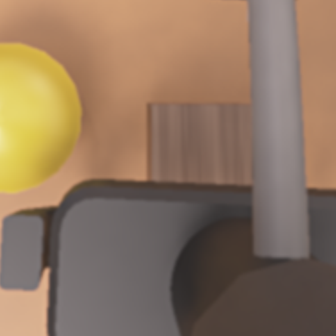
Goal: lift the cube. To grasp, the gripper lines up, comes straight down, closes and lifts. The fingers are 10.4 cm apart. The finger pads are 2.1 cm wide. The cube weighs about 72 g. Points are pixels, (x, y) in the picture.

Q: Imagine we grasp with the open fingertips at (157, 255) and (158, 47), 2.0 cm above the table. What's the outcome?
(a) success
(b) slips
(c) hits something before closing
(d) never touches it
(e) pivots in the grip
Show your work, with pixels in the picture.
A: Way in: clear.
The fingers overlap it by 2.9 cm from their tips.
Width at the pads: 4.8 cm
Once gripped, the pads press on it head-on.
Weight: about 72 g
Center of mass: (198, 153), 2.1 cm horizontally from the middle of where it's gripped
The pads can hold that.
Answer: a
